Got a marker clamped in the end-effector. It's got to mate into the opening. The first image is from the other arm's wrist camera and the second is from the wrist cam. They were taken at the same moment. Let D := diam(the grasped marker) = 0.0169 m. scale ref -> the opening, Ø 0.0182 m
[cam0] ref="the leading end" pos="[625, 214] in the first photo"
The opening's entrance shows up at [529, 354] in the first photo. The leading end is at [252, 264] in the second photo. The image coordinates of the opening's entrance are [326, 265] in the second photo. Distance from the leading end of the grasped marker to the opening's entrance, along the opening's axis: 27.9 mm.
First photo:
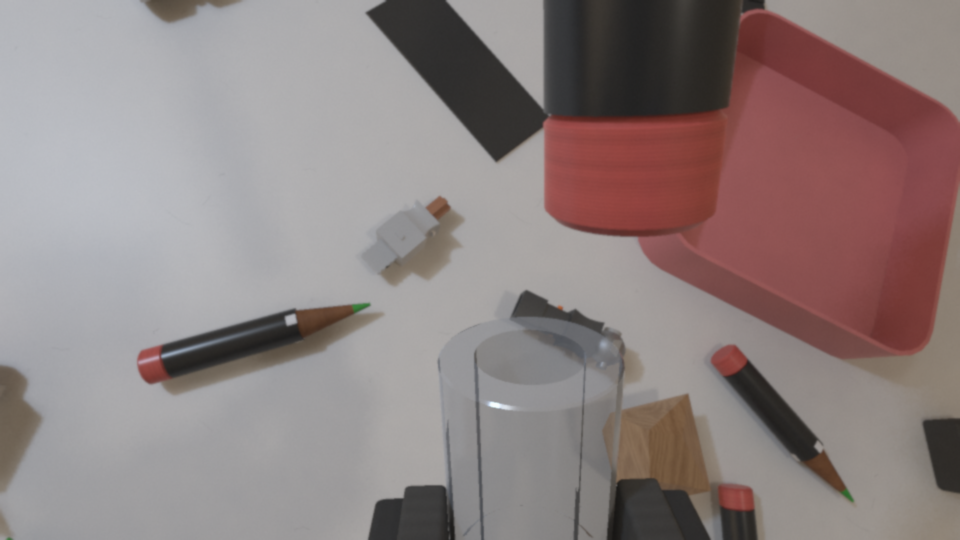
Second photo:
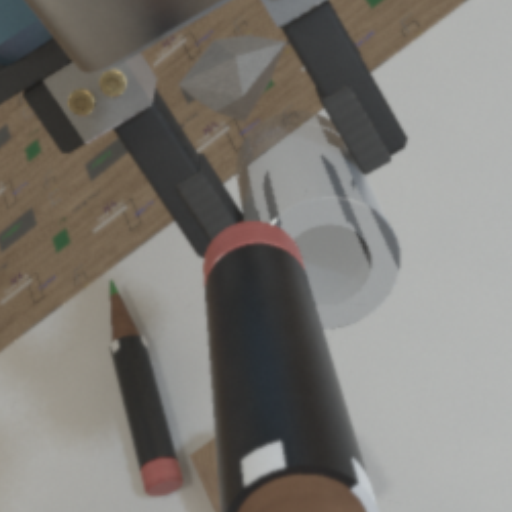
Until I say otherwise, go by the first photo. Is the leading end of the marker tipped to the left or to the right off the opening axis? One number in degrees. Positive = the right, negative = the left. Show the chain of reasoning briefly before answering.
Leading end at [625, 214]
10 mm back along its center line: [631, 115]
If it were straight, that would be at [632, 114]
The difference has a component of 1.5 px to the left
At about 10.65 px/mm, that's 1.5 / 10.65 = 0.1 mm
Its tail end leans asin(0.1 / 10) = 1° that way, so its leading end points to the right
Answer: 1
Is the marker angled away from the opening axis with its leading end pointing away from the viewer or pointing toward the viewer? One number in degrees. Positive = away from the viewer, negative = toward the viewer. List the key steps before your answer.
Leading end at [625, 214]
10 mm back along its center line: [631, 115]
If it were straight, that would be at [632, 114]
The difference has a component of 0.5 px toward the viewer
At about 1.2 px/mm, that's 0.5 / 1.2 = 0.4 mm
Its tail end leans asin(0.4 / 10) = 2° that way, so its leading end points away from the viewer
Answer: 2
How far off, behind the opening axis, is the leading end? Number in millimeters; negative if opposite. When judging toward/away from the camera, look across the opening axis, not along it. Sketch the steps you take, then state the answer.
The first photo: leading end at [625, 214], opening at [529, 354]
The second photo: leading end at [252, 264], opening at [326, 265]
Let g be the gap along the axis, d the offset away from the first photo's camera, and s the offset to the right in the first photo
s ≈ 11.6 mm
In the first photo it looks 14.6 mm out along the axis: 0.87 g + 0.48 d - 0.04 s = 14.6
In the second photo it looks -3.9 mm out along the axis: 0.47 g + 0.88 d + 0.02 s = -3.9
Solving: g = 28.2 mm, d = -19.8 mm
Answer: -19.8
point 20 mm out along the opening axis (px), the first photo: [529, 236]
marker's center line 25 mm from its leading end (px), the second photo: [264, 332]
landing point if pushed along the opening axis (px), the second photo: [241, 201]
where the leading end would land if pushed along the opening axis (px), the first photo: [610, 436]
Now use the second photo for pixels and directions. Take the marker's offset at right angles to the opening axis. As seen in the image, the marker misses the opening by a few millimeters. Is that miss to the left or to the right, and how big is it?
To the left, 13.4 mm
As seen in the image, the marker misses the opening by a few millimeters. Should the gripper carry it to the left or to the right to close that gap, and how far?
To the right, 13.4 mm
